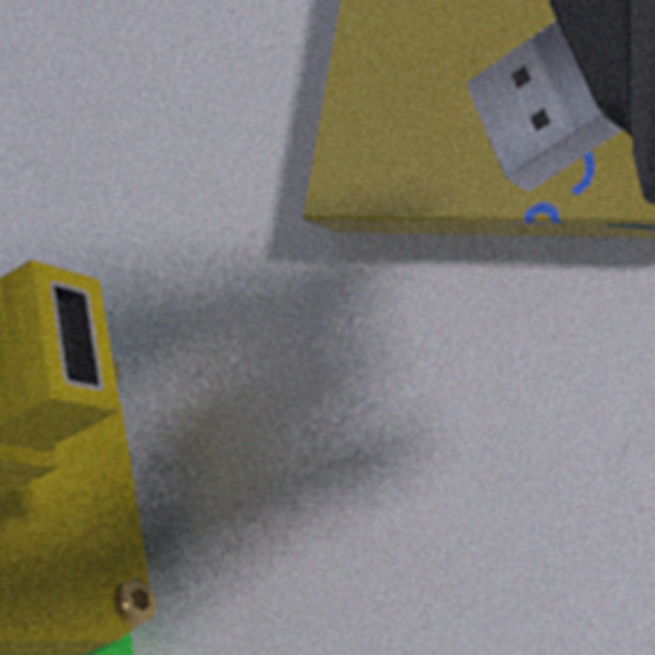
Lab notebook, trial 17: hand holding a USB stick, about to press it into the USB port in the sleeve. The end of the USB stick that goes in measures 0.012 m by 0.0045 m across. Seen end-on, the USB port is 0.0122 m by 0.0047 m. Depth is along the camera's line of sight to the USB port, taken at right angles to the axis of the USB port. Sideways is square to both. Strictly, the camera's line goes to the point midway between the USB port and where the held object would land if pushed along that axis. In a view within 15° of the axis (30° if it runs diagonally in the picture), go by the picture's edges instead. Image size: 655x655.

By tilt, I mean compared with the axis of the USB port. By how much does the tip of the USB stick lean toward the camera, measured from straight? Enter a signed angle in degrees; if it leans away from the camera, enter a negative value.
4°
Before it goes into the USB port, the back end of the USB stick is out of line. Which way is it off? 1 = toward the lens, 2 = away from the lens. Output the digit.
2
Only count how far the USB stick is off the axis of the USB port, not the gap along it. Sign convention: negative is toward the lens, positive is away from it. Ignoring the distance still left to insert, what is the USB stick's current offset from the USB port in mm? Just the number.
-3.9
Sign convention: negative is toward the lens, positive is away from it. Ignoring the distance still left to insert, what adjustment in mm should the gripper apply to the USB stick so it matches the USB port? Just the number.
3.9
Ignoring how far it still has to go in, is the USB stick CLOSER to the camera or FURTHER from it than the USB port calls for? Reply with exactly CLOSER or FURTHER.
CLOSER
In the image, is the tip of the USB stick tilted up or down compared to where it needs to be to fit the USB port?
down
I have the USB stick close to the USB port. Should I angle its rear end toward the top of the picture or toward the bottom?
Bottom
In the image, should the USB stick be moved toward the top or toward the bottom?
Top
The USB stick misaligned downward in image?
Yes
